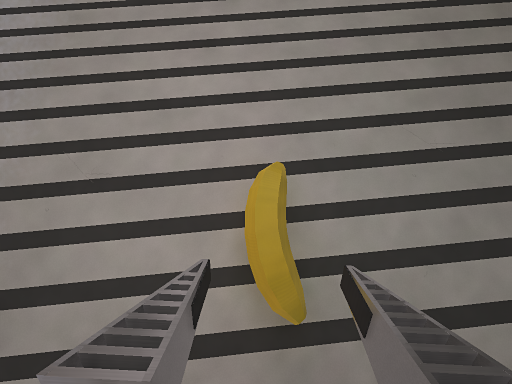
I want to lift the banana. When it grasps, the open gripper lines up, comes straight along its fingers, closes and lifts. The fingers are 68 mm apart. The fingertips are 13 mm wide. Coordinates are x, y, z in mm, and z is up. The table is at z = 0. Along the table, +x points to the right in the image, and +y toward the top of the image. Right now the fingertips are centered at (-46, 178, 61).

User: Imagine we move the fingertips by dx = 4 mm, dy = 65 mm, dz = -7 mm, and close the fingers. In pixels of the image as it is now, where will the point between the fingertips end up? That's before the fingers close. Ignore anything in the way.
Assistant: (278, 165)

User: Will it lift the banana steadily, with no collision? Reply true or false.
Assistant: false

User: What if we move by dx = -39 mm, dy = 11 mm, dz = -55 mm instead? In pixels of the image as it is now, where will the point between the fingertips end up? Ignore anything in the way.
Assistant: (219, 255)

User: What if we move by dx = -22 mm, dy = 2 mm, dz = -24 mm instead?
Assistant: (237, 267)

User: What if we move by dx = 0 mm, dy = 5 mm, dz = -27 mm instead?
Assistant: (271, 262)
